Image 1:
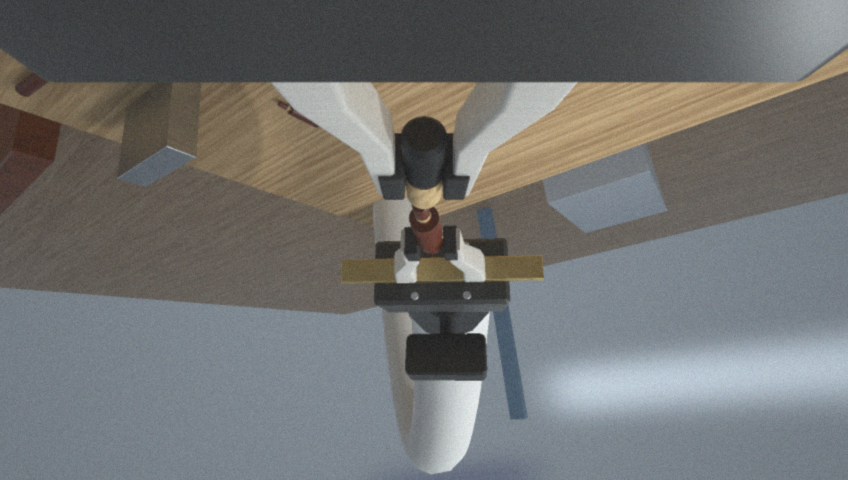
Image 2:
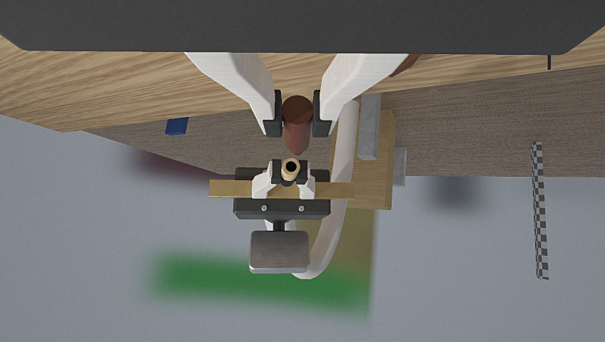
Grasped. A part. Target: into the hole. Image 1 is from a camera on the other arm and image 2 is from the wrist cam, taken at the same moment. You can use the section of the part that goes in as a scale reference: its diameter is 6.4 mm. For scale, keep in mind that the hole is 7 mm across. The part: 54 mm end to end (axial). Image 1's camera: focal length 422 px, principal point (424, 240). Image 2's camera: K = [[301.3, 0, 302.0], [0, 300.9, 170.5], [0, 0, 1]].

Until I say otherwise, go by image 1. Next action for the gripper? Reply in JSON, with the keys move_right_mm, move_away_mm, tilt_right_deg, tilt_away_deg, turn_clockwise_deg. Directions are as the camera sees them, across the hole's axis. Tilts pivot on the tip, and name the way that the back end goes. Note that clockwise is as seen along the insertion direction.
{"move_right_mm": 1.6, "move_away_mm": -3.6, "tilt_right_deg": -6, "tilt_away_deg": 1, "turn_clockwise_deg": 0}
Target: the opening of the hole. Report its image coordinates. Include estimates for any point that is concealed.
(423, 192)
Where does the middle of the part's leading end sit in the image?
(419, 204)
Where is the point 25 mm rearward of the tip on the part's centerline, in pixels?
(426, 224)
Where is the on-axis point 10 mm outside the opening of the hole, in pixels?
(423, 202)
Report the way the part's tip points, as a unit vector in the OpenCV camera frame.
[-0.10, -0.27, -0.96]
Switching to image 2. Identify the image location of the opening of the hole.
(291, 166)
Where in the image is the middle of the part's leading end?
(297, 150)
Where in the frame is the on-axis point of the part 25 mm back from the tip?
(297, 135)
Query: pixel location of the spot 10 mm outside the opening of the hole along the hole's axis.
(292, 162)
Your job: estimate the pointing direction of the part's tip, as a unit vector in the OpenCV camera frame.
[-0.02, 0.24, 0.97]
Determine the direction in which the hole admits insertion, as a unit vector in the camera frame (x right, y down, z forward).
[-0.12, 0.25, 0.96]
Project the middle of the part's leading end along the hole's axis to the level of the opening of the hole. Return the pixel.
(293, 161)
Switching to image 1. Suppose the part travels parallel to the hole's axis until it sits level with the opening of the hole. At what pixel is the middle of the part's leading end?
(418, 182)
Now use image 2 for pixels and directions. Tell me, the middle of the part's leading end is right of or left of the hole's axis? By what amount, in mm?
0.6 mm right
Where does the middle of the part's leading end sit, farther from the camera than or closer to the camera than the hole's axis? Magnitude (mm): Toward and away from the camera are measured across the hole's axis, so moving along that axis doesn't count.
3.9 mm farther
